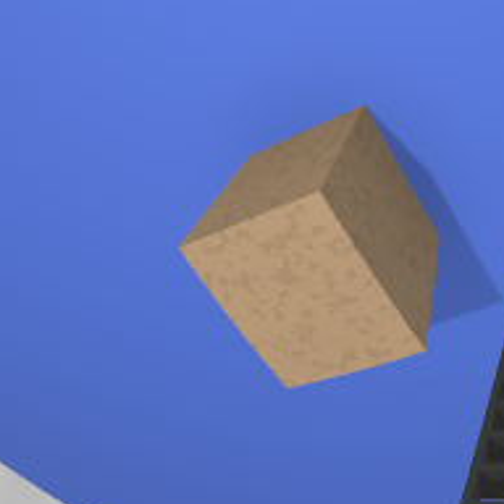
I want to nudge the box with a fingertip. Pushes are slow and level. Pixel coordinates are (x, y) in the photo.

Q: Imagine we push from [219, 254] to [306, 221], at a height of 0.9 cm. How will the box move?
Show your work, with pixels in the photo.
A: In the photo, it goes mostly right.
The center of mass is at [324, 244]. Projected to the push's height, it's at [339, 208].
The push's line passes through the center of mass.
Pushing right, through the center of mass, slides it with almost no turn.
Answer: It slides along with almost no turn.
